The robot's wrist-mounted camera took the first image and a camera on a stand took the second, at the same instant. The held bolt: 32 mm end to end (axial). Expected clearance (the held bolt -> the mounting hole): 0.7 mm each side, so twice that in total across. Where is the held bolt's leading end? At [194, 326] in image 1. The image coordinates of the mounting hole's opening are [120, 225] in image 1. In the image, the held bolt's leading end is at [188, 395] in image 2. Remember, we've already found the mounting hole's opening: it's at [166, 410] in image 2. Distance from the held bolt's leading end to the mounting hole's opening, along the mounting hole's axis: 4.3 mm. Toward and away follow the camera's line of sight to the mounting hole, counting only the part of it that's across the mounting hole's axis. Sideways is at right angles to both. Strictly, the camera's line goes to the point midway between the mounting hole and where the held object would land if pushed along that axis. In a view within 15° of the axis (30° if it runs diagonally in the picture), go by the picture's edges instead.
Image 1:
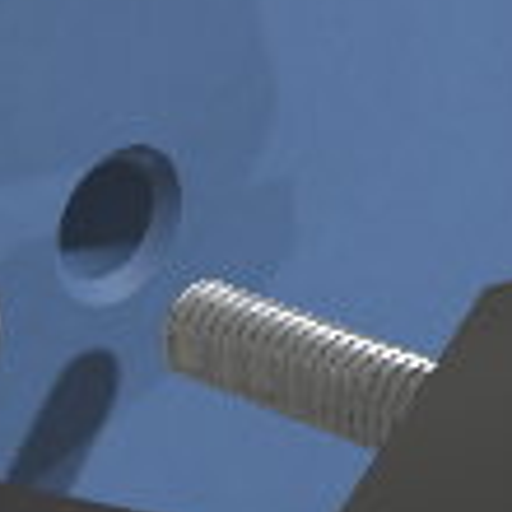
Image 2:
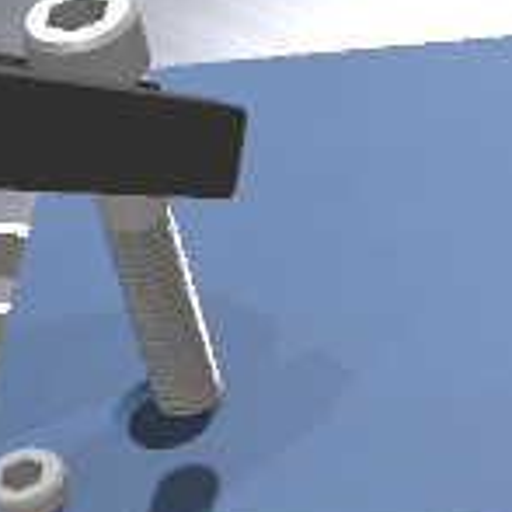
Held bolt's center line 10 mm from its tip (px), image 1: [351, 385]
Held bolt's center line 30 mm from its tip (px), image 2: [85, 43]
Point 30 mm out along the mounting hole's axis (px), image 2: [59, 84]
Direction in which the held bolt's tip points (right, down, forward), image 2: [0.14, 0.70, 0.70]
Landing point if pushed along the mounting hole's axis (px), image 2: [201, 437]
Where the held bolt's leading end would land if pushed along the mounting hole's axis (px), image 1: [132, 298]
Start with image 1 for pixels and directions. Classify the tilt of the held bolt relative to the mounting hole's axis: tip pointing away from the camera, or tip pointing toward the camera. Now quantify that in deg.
0°
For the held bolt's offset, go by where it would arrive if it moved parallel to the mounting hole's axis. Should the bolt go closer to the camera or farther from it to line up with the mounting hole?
Closer
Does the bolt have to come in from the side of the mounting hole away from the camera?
Yes
